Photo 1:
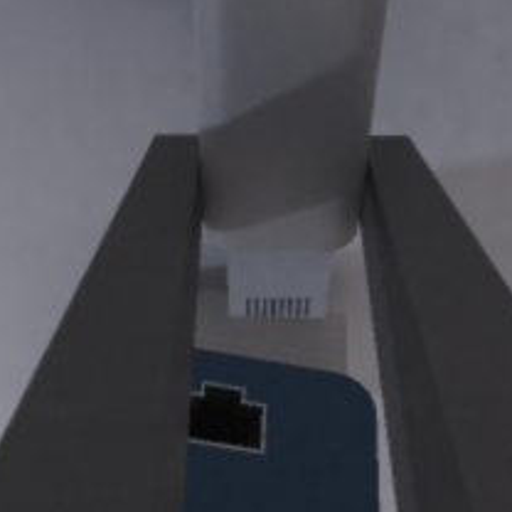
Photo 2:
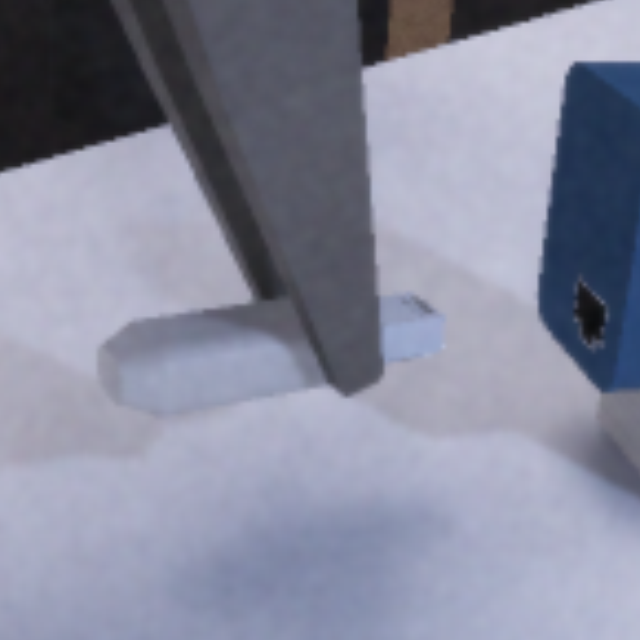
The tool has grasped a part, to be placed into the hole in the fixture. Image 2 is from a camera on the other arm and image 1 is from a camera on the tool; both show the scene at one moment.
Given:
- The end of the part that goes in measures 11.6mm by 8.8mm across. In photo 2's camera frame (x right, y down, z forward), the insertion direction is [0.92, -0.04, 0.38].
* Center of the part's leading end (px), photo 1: (276, 296)
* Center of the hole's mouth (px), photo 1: (220, 421)
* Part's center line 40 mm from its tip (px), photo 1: (287, 31)
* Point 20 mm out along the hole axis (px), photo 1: (251, 345)
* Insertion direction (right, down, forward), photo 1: [-0.22, 0.62, 0.75]
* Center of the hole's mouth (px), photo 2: (589, 311)
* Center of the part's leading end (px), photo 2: (427, 320)
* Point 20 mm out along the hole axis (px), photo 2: (487, 318)
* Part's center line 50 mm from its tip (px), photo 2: (150, 367)
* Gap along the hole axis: 30.9 mm
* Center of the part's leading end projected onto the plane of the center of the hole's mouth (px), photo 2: (588, 310)
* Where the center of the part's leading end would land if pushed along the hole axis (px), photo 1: (225, 421)
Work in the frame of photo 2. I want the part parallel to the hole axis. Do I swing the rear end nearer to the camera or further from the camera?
Further
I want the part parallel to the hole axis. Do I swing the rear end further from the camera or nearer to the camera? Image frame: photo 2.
Further
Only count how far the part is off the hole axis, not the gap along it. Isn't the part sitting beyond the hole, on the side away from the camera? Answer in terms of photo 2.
Yes
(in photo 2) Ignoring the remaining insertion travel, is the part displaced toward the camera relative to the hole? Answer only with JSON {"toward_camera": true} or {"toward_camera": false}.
{"toward_camera": false}
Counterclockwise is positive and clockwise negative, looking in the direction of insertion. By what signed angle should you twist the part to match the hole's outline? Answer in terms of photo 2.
-3°
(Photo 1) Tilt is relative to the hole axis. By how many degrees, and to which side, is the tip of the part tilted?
12° to the right
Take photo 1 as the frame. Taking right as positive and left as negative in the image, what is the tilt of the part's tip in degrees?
12°
